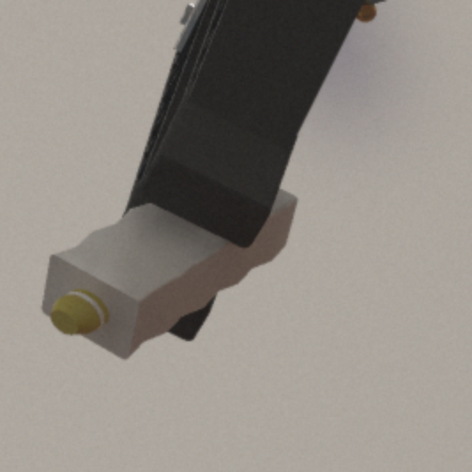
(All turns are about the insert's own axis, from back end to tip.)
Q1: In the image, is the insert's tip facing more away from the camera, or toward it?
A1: toward
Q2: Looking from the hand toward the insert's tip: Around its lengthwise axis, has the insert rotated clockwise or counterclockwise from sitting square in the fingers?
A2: clockwise
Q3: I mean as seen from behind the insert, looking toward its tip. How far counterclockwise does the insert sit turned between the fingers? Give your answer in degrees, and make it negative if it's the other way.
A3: -16
